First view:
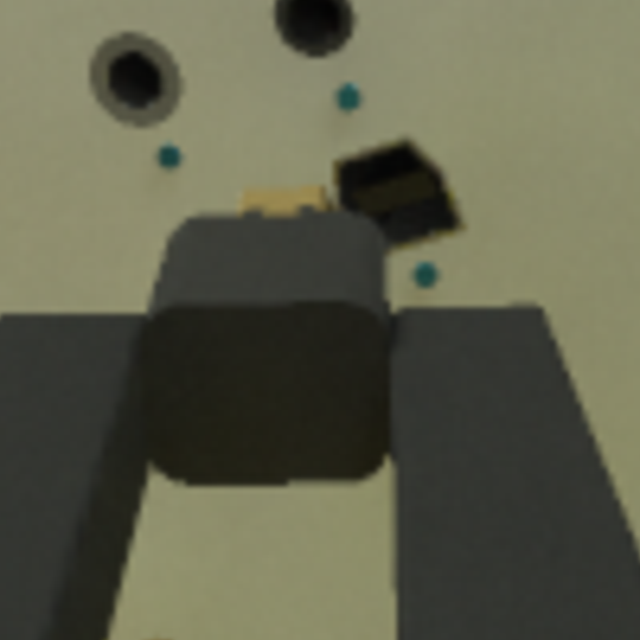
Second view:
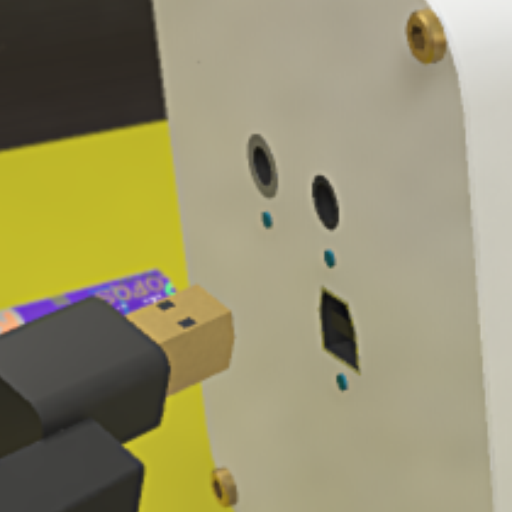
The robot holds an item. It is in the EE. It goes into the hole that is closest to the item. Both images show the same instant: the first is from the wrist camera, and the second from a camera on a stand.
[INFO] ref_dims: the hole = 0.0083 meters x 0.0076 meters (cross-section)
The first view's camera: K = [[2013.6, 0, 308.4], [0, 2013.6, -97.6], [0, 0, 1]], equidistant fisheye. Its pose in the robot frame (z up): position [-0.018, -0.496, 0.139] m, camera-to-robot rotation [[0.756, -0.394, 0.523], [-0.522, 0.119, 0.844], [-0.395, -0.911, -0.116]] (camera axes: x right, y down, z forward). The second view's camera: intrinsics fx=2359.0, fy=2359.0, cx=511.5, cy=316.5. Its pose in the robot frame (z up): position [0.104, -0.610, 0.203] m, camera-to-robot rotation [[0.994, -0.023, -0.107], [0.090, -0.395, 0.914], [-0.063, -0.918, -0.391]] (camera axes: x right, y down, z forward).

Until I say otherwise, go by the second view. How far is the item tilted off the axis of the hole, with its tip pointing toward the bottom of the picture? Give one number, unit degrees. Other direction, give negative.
-7
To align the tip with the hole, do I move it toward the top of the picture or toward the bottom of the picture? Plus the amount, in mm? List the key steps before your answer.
Tip at (211, 322), hole at (338, 328)
Gap along the axis ≈ 14.0 mm
Pushed straight in, it lands at (324, 290)
Its miss has a component of 40.1 px toward the top of the picture
Scale that way ≈ 8.87 px/mm
Offset = 40.1 / 8.87 = 4.5 mm
=> Down, 4.5 mm
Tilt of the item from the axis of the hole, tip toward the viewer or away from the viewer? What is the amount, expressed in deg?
Away, 15°
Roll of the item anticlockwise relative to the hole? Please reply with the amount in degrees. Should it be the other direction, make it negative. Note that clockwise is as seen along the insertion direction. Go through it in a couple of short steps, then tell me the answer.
Across its tip, its midline runs from (187, 302) to (235, 342)
Matched to the hole, that would run from (187, 314) to (235, 330)
So it's rolled about 22° clockwise
=> -22
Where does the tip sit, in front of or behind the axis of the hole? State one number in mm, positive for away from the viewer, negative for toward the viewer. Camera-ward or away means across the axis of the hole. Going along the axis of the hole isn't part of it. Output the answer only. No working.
+0.9
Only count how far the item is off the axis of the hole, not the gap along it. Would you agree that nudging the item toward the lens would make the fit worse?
No
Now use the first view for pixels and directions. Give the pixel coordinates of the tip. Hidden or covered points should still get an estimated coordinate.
(285, 236)
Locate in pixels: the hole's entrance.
(393, 197)
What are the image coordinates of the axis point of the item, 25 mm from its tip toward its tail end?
(268, 368)
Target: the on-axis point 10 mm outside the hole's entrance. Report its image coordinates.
(356, 250)
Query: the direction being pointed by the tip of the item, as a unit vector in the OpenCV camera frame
[0.03, -0.14, 0.99]
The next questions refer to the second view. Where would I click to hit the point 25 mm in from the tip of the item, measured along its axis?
(29, 404)
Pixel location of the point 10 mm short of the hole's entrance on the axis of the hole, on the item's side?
(258, 351)
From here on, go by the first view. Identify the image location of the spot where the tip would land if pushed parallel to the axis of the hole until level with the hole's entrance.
(342, 163)
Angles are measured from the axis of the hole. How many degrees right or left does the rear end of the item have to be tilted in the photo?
15° left.
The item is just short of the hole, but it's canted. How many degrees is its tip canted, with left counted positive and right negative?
+15°
